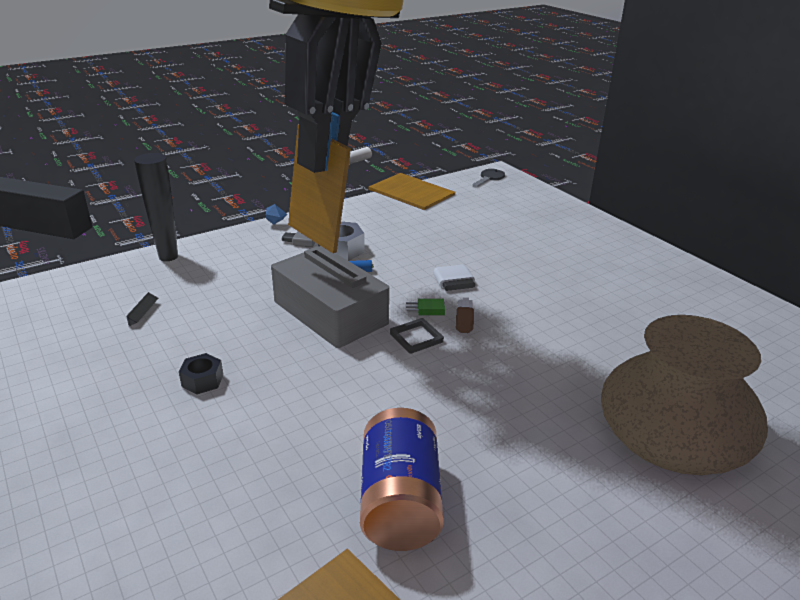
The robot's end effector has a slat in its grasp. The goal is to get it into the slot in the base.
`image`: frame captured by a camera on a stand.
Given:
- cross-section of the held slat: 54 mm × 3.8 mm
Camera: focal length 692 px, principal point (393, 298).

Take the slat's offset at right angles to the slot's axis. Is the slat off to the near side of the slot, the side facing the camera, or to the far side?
near
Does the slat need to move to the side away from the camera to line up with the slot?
Yes
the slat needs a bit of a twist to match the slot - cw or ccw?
cw
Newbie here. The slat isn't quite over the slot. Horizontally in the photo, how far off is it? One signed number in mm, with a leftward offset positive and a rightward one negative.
+16 mm
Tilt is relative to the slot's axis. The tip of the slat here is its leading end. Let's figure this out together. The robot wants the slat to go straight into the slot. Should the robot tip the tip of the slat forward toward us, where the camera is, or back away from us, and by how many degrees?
Back away from us, 2 degrees.
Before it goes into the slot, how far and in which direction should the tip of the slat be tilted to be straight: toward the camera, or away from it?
2° away from the camera
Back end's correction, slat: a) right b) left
b
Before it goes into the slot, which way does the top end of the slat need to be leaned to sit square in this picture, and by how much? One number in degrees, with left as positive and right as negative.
9°
